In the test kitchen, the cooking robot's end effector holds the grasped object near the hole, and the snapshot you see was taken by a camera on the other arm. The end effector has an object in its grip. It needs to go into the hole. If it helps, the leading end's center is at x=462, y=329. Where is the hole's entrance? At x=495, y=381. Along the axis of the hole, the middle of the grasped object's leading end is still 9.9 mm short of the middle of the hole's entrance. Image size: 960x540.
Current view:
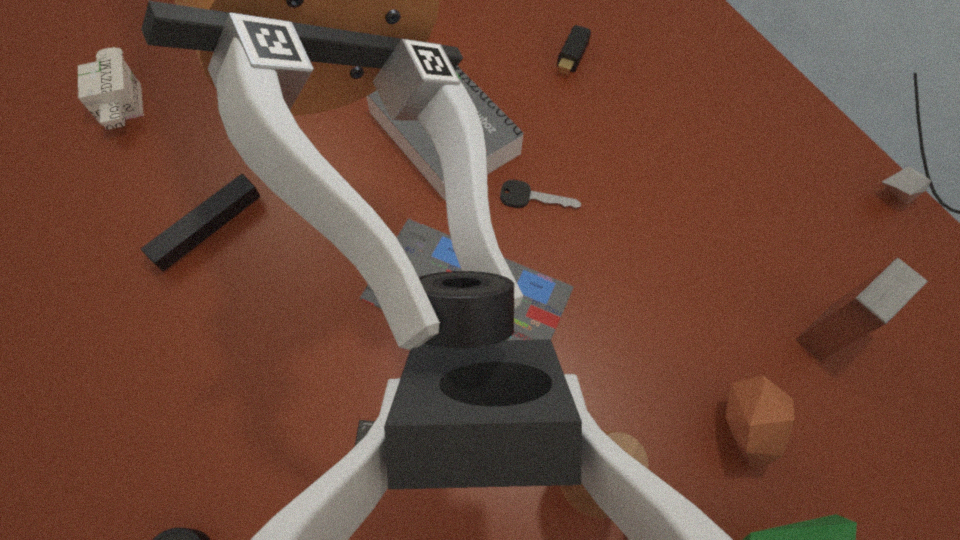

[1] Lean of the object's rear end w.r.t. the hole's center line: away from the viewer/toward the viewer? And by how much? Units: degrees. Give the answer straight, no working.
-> toward, 1 degree
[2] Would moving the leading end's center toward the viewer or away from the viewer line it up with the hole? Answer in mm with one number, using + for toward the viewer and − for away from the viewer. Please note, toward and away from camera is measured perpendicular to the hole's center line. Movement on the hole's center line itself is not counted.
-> 14
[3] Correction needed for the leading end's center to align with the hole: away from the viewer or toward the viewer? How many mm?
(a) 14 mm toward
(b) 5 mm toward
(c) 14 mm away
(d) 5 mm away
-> a
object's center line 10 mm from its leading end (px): x=461, y=294
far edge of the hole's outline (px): x=493, y=361
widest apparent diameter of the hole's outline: 113 px
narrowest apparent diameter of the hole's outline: 45 px
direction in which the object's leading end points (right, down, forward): [0.00, 0.97, 0.23]
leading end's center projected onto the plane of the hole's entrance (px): x=463, y=363
